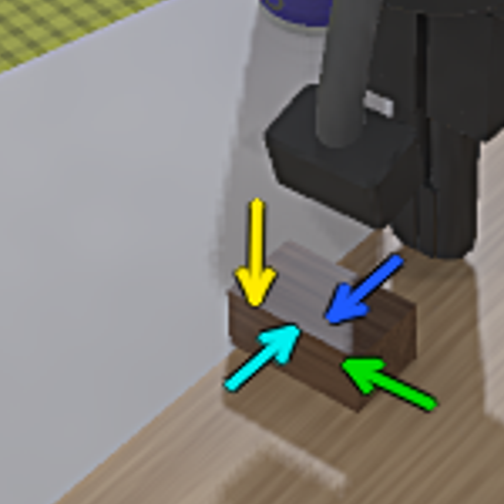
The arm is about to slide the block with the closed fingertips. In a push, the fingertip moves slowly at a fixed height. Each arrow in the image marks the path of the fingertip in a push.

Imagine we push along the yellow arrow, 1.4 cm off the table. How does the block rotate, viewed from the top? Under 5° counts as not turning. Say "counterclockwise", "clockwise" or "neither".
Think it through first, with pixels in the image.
The push goes from [257, 204] to [255, 299].
In the image, it goes mostly down.
The center of mass is at [322, 324]. Projected to the push's height, it's at [322, 318].
The push's line passes left of the center of mass.
Pushing down, left of the center of mass, turns it counterclockwise.
Answer: counterclockwise
